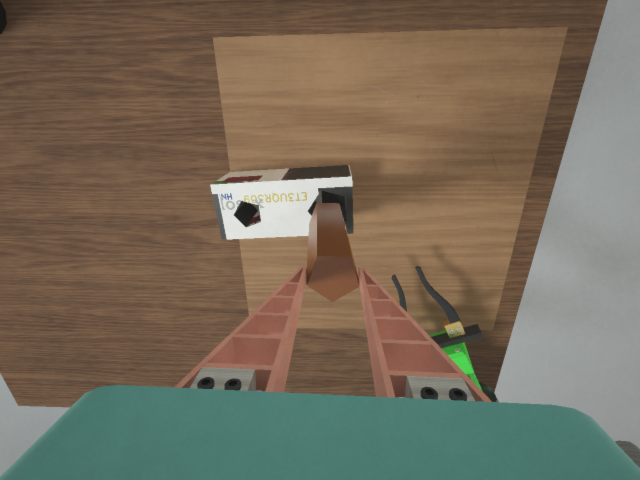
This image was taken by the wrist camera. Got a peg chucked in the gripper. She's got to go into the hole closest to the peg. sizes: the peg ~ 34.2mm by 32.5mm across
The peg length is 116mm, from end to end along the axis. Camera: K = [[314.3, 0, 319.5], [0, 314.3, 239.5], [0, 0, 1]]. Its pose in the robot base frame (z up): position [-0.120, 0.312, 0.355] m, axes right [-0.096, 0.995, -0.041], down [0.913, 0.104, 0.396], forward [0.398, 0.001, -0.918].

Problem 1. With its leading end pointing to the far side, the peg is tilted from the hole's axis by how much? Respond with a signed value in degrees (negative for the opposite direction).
0.7
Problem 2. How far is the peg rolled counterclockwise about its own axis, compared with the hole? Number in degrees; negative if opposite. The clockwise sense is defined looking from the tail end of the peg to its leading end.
12.5
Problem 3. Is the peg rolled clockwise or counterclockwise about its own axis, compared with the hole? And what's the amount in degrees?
Counterclockwise, 12.5°
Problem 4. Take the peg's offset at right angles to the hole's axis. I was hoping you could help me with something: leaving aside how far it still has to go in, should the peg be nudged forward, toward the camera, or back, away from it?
forward
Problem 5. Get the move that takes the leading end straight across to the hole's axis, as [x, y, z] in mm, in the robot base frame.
[-4.6, 0.9, 0.0]
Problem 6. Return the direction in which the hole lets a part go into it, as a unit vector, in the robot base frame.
[0.00, 0.00, -1.00]
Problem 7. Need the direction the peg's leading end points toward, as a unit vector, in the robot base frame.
[0.01, -0.05, -1.00]
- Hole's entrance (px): [328, 210]
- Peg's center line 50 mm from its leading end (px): [329, 237]
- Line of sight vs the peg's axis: 18.8°
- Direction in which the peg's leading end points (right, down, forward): [-0.01, -0.39, 0.92]
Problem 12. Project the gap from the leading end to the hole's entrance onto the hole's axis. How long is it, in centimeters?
Can't tell exactly at this size: roughly 0.50 to 3.70 cm. A closer look would help.
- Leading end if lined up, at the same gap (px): [328, 213]
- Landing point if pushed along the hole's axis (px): [327, 214]
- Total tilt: 3.1°
